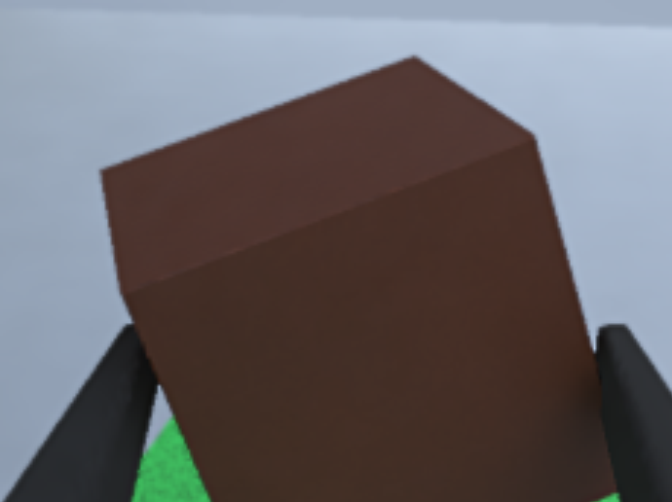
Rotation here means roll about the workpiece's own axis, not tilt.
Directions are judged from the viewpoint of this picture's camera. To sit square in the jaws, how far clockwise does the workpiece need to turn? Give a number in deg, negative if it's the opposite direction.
+18
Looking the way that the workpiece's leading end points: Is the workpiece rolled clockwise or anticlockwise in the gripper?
anticlockwise
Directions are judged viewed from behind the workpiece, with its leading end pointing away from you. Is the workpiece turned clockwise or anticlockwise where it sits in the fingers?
anticlockwise
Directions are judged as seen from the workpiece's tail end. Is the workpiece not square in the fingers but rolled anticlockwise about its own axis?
yes
